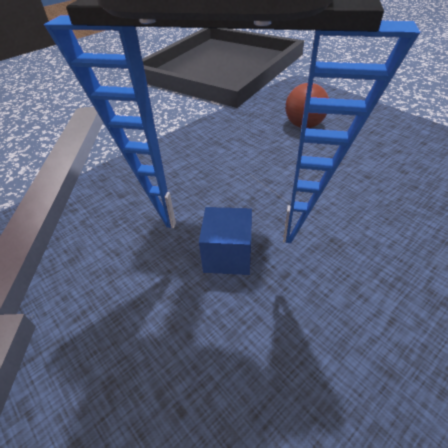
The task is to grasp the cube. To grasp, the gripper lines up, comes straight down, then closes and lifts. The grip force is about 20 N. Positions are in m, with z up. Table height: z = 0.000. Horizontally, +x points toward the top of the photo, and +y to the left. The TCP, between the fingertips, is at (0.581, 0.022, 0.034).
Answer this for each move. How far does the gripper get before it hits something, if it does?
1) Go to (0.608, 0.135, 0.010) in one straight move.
About 0.024 m
